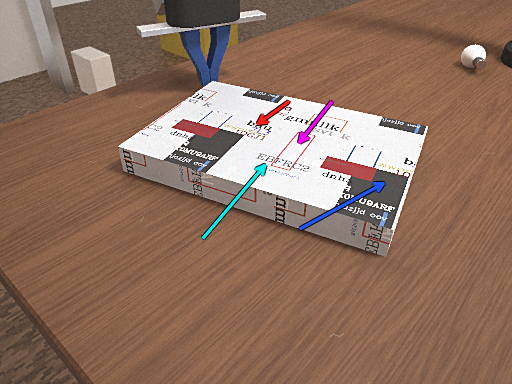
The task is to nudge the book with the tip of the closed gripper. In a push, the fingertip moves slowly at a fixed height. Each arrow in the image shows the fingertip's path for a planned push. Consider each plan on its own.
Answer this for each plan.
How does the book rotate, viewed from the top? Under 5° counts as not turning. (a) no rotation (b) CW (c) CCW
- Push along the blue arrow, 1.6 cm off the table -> c
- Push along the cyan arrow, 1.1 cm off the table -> a
